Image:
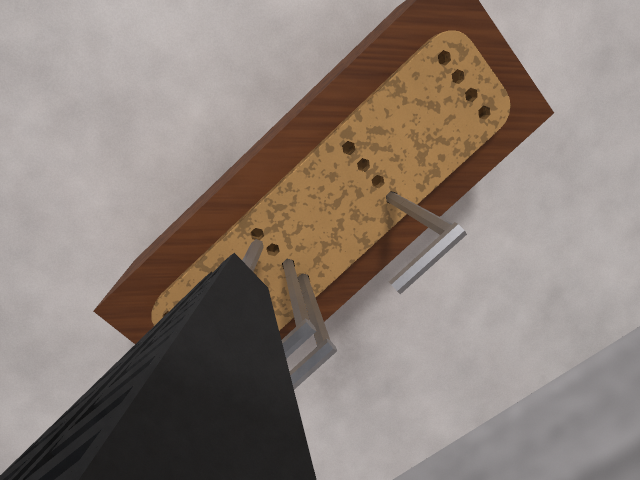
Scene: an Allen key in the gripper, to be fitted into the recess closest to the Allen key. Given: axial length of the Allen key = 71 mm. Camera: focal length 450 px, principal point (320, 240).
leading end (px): (257, 244)
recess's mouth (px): (257, 234)
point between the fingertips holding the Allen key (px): (234, 284)
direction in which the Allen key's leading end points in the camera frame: [0.02, -0.31, 0.95]

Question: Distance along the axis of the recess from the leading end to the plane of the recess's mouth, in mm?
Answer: Unclear when looking along the axis: probably 3 to 24 mm. A side view would settle it.
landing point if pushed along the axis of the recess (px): (257, 235)

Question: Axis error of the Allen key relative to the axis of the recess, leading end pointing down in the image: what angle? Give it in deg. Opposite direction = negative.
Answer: -3

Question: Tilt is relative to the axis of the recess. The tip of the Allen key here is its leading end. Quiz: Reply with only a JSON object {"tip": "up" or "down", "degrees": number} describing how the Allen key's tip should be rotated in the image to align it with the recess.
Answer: {"tip": "down", "degrees": 3}

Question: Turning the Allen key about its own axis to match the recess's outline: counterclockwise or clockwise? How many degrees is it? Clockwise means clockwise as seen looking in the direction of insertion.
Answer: counterclockwise, 2°

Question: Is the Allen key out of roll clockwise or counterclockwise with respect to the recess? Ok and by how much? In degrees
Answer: clockwise, 2°
